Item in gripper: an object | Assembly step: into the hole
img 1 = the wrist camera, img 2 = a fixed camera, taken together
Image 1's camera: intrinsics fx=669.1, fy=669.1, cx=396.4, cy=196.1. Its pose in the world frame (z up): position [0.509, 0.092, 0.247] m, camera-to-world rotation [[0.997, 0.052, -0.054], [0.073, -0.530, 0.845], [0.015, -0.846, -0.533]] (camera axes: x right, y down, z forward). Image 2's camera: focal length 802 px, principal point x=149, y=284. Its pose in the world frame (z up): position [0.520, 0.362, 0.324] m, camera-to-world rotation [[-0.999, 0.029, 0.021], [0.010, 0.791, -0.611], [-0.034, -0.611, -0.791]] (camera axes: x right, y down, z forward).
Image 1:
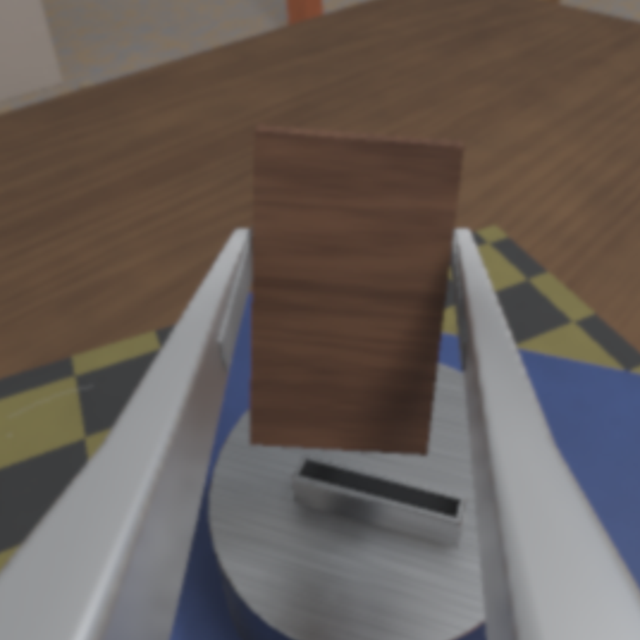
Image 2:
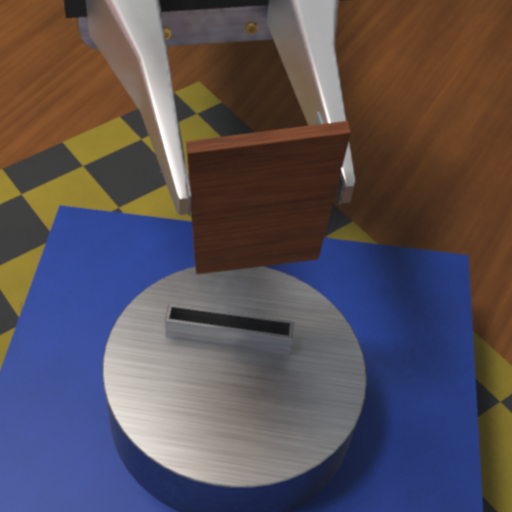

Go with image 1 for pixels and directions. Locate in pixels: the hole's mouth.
x=378, y=487
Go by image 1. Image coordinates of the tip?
x=339, y=445
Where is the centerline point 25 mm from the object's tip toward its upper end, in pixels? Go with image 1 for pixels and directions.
x=345, y=351
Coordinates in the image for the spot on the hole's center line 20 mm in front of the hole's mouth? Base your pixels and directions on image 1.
x=378, y=436
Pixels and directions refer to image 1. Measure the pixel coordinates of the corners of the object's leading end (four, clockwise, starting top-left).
x=252, y=434, x=426, y=445, x=427, y=456, x=249, y=445
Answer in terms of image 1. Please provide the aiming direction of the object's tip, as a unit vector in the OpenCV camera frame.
[-0.08, 0.94, 0.32]
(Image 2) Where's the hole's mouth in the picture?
x=229, y=321
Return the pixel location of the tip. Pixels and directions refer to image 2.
x=256, y=262
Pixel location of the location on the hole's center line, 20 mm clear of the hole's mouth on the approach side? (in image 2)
x=231, y=286
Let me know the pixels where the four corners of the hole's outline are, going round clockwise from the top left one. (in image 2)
x=171, y=306, x=290, y=323, x=289, y=335, x=168, y=318
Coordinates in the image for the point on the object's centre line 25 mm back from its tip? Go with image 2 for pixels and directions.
x=259, y=227
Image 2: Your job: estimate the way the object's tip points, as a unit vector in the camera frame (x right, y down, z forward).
[0.08, 0.40, 0.91]
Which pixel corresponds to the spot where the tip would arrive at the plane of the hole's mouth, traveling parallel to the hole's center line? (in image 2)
x=251, y=305
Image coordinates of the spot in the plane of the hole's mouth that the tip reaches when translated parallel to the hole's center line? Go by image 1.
x=342, y=508
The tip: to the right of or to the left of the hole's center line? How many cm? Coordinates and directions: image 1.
0.93 cm left
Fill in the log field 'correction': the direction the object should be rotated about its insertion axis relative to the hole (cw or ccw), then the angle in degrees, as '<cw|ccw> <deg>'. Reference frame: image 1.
cw 16
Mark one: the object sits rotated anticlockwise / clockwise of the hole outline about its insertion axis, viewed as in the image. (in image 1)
anticlockwise
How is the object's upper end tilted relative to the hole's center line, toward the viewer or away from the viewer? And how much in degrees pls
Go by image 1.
13 degrees away
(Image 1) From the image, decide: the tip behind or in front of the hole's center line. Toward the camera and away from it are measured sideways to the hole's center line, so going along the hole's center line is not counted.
in front
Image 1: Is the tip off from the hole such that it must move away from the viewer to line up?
yes
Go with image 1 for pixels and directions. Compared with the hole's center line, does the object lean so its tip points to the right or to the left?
left
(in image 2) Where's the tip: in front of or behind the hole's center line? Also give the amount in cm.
0.79 cm behind
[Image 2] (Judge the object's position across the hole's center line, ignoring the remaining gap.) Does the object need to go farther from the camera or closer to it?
Closer to the camera, by 7.9 mm.
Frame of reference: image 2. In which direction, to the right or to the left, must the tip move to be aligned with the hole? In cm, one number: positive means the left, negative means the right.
0.73
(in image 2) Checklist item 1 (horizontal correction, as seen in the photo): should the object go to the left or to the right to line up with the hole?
Left
